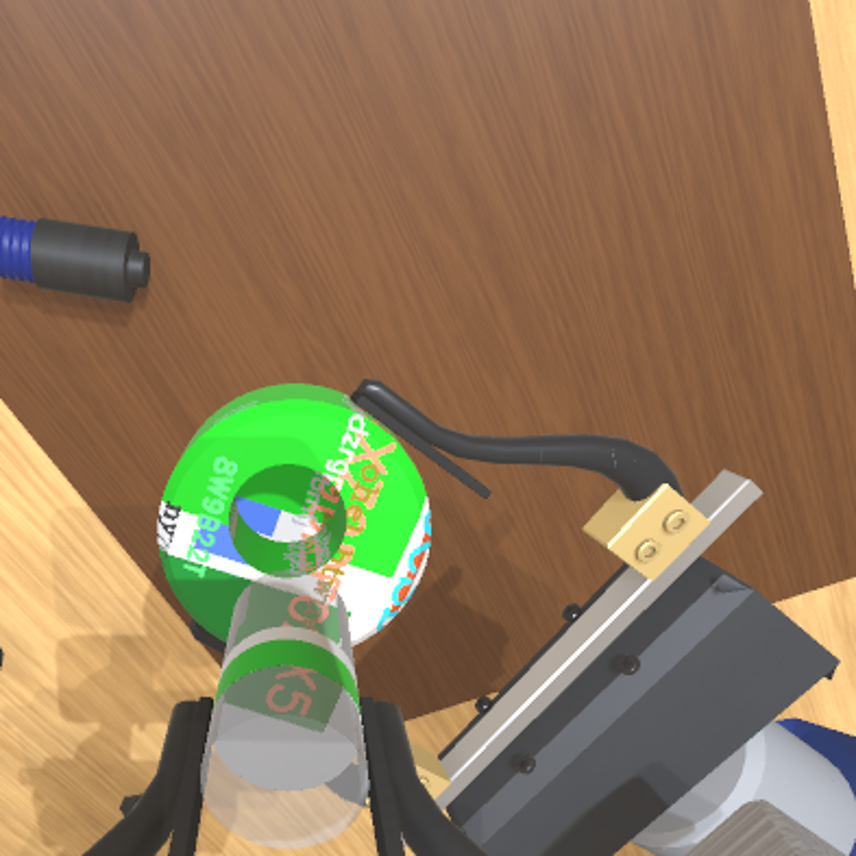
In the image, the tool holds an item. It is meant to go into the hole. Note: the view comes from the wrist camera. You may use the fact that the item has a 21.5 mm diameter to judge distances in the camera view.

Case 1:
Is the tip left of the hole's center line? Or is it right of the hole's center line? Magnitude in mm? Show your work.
Tip at [290, 621], hole at [287, 523]
Gap along the axis ≈ 14.2 mm
Pushed straight in, it lands at [289, 590]
Its miss has a component of 1.4 px right
Scale that way ≈ 5.01 px/mm
Offset = 1.4 / 5.01 = 0.3 mm
Answer: 0.3 mm right
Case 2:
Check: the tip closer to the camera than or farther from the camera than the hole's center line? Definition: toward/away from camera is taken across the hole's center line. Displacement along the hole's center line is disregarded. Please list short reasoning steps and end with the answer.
Tip at [290, 621], hole at [287, 523]
Gap along the axis ≈ 14.2 mm
Pushed straight in, it lands at [289, 590]
Its miss has a component of 67.7 px farther from the camera
Scale that way ≈ 4.69 px/mm
Offset = 67.7 / 4.69 = 14.4 mm
Answer: Farther
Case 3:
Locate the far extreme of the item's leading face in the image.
[290, 666]
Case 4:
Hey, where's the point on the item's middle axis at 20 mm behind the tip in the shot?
[287, 675]
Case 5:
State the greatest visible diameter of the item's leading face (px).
103
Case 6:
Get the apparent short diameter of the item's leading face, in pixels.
92
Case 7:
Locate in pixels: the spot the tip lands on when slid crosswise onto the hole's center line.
[287, 548]
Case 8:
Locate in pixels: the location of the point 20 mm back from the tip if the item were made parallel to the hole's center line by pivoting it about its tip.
[291, 675]
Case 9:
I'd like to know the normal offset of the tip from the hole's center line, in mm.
14.4
